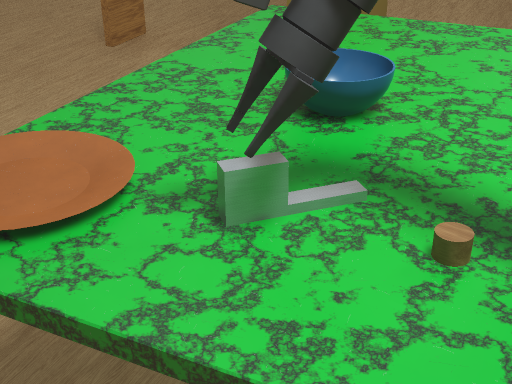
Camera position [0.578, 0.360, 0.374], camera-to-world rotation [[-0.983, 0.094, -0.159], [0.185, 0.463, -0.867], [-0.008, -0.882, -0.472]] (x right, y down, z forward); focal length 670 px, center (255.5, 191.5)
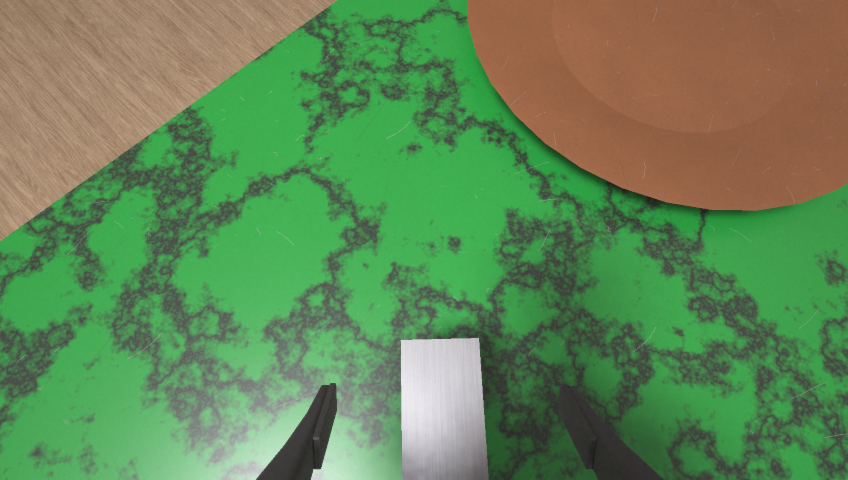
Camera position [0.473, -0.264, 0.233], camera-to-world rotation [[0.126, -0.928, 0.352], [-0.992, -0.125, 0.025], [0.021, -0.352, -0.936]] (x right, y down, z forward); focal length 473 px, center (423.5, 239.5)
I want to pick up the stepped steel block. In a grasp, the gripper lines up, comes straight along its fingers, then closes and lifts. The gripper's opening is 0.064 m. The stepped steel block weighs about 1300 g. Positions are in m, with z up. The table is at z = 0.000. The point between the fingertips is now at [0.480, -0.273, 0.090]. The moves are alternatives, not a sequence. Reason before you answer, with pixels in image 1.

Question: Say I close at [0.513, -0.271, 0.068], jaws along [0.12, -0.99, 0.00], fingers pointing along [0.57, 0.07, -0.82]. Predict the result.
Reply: Open fingertips: [200, 152] and [215, 178]
Their height above the table: 0.068 m
Way in: clear.
Between the pads: nothing. They close 0.007 m to the side of it.
Answer: The fingers miss it, and close on air.

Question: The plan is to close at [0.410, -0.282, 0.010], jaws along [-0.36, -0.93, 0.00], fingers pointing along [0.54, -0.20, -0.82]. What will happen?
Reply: Open fingertips: [295, 213] and [302, 186]
Their height above the table: 0.010 m
Way in: clear.
The fingers overlap it by 0.007 m from their tips.
They meet a corner or a slope.
That's too steep for friction to hold.
Answer: It slips out of the fingers as they lift.

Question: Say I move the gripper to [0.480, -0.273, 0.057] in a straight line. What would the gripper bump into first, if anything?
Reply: Path of the gripper's tip: [238, 142] to [238, 171]
Height above the table: 0.090 m to 0.057 m
Nothing is in the way.
Answer: Nothing

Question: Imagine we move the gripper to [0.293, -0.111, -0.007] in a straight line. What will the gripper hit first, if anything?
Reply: Path of the gripper's tip: [238, 142] to [462, 289]
Height above the table: 0.090 m to -0.007 m
After 0.060 m, a finger hits the stepped steel block at [277, 161].
Answer: The stepped steel block

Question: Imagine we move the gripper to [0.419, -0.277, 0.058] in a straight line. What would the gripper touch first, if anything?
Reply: Path of the gripper's tip: [238, 142] to [293, 163]
Height above the table: 0.090 m to 0.058 m
Nothing is in the way.
Answer: Nothing
